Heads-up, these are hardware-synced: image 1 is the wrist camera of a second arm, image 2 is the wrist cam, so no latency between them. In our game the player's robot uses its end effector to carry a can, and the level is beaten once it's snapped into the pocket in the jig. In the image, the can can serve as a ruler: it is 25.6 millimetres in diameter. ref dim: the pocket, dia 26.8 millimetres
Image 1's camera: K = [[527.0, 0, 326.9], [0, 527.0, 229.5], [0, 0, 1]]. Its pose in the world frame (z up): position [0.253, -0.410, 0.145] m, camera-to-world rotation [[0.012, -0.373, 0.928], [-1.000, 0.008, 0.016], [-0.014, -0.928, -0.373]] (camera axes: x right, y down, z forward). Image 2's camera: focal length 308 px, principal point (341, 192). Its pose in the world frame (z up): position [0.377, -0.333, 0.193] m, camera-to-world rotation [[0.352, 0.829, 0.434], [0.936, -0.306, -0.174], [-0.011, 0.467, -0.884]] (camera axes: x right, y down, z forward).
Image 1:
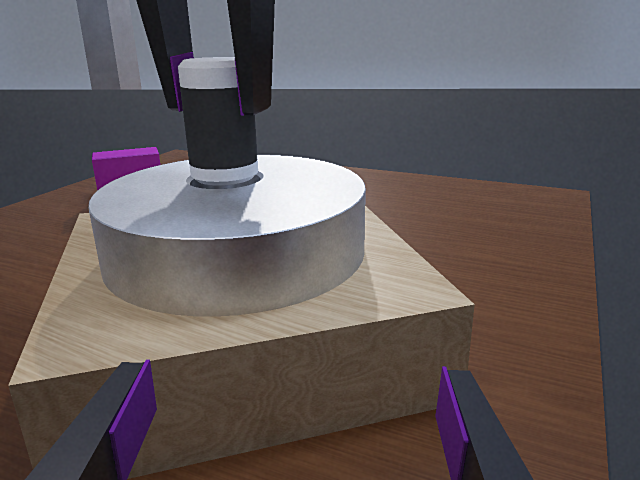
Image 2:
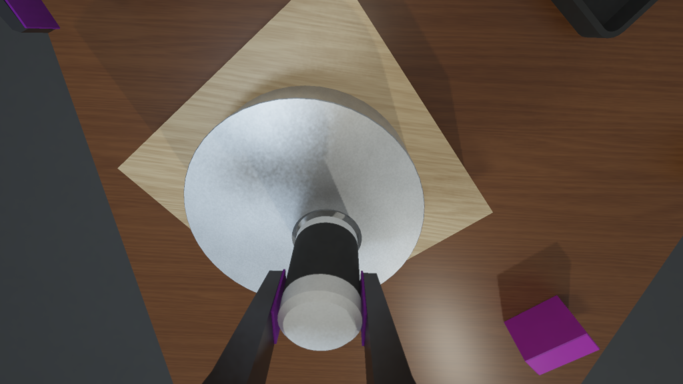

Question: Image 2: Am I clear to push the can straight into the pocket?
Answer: Yes. It's lined up and straight, so push it straight in.
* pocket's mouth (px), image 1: (225, 177)
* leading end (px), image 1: (225, 177)
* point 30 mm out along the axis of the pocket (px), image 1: (218, 97)
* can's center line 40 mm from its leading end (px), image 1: (215, 68)
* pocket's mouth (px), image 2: (326, 239)
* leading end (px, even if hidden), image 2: (326, 239)
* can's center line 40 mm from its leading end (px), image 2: (320, 318)
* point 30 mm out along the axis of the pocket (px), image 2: (322, 293)
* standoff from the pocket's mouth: 0 mm
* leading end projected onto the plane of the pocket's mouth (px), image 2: (327, 239)
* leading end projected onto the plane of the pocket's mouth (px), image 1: (225, 177)
